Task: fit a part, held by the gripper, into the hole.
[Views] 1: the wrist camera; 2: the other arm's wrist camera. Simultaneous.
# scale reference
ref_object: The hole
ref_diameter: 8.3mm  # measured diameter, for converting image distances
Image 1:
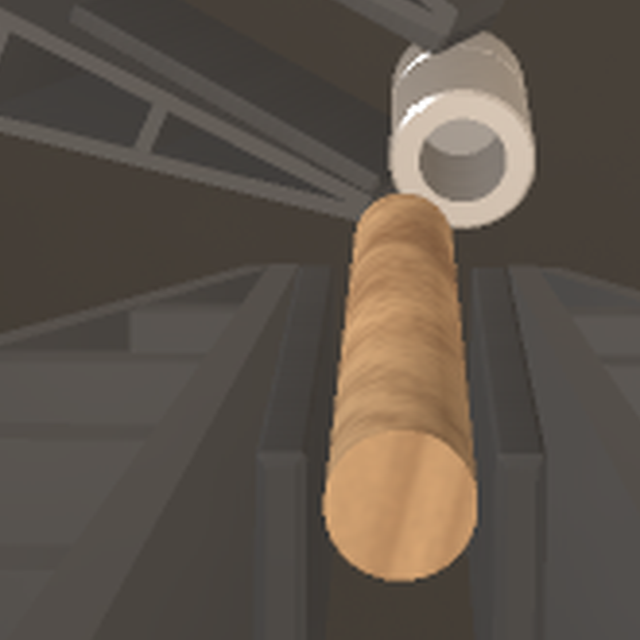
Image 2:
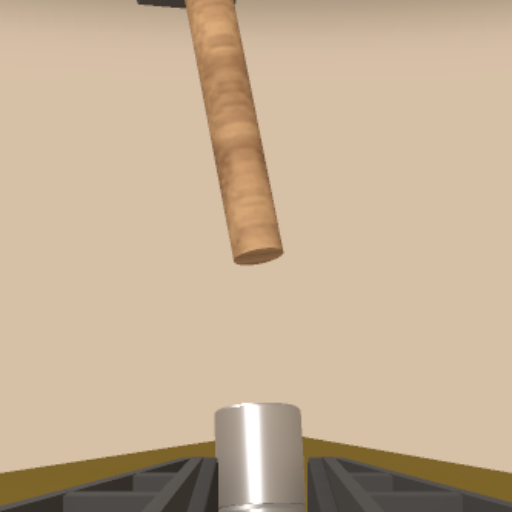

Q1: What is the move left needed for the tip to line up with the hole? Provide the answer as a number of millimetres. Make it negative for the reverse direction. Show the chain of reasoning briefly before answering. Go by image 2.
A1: Tip at (258, 256), hole at (257, 410)
Gap along the axis ≈ 23.8 mm
Pushed straight in, it lands at (265, 403)
Its miss has a component of 8.4 px right
Scale that way ≈ 6.42 px/mm
Offset = 8.4 / 6.42 = 1.3 mm
Final answer: 1.3
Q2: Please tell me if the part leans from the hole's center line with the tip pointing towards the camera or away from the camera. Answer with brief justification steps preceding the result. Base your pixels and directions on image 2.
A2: Tip at (258, 256)
30 mm back along its center line: (225, 85)
If it were straight, that would be at (250, 87)
The difference has a component of 5.7 px towards the camera
At about 3.28 px/mm, that's 5.7 / 3.28 = 1.7 mm
Its rear end leans asin(1.7 / 30) = 3° that way, so its tip points away from the camera
Final answer: away
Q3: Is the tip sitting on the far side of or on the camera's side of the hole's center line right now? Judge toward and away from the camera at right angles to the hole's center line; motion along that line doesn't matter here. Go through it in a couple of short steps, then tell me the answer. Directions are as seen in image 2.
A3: Image 2: tip at (258, 256), hole at (257, 410)
Image 1: tip at (403, 241), hole at (462, 160)
Let g be the gap along the axis, d the offset away from image 2's camera, and s the offset to the right in image 2
s ≈ 1.3 mm
In image 2 it looks 24.4 mm out along the axis: 0.98 g - 0.18 d = 24.4
In image 1 it looks -5.3 mm across the axis (right is positive): 0.88 d - 0.47 s = -5.3
Solving: g = 23.9 mm, d = -5.3 mm
Final answer: camera's side
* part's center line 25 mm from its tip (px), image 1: (402, 314)
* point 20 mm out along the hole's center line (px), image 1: (467, 235)
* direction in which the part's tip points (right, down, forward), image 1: [-0.02, -0.08, 1.00]
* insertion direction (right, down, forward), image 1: [-0.02, -0.23, 0.97]
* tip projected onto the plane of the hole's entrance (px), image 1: (405, 150)
